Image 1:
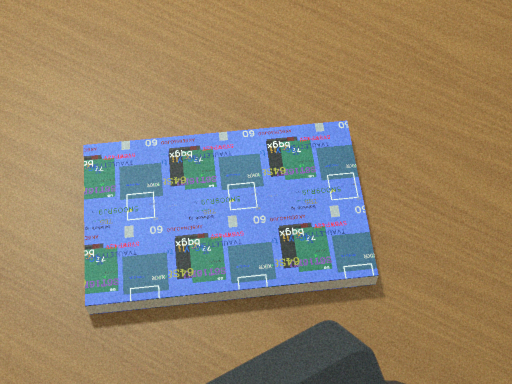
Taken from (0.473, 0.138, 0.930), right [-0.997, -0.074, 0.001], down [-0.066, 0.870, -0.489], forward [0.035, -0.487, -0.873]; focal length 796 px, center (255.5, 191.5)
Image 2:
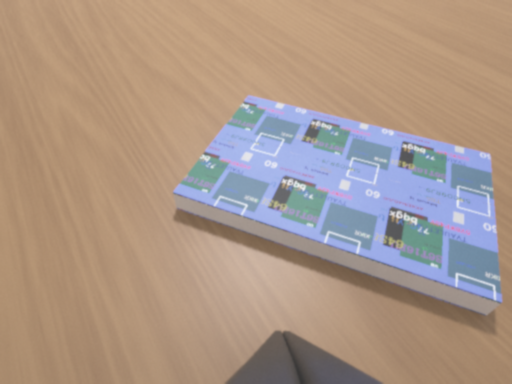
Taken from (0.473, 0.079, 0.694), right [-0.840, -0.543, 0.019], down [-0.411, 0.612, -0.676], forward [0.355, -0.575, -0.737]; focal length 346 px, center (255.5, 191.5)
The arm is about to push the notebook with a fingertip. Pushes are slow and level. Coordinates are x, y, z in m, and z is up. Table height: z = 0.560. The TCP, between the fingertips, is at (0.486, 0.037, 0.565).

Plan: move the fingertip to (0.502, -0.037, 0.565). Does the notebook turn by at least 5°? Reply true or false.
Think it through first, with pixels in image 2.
The push goes from (281, 349) to (329, 200).
In image 2, it goes mostly up.
The center of mass is at (339, 180).
The push's line passes through the center of mass.
Pushing up, through the center of mass, slides it with almost no turn.
Answer: false
